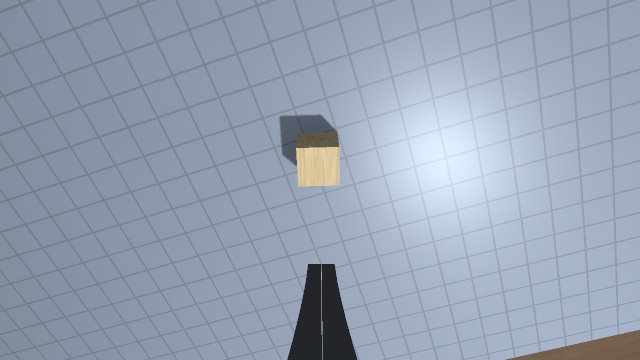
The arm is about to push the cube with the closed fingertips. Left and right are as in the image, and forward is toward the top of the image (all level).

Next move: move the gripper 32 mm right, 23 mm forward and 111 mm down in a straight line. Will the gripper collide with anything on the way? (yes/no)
no
